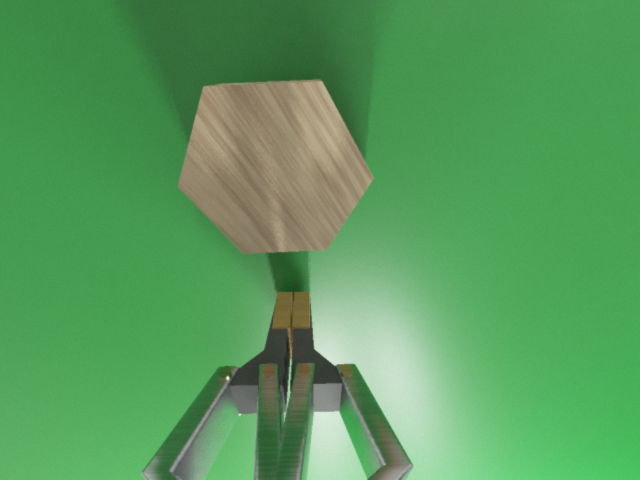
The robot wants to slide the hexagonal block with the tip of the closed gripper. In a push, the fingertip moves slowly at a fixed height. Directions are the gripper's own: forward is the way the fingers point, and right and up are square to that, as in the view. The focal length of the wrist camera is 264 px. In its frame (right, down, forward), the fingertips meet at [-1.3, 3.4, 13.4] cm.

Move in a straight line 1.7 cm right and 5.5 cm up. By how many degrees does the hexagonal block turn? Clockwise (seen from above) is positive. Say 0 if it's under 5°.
-23

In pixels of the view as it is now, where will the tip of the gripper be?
[330, 208]

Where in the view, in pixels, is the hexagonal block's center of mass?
[278, 173]

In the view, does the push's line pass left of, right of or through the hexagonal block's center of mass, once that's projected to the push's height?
Right of it
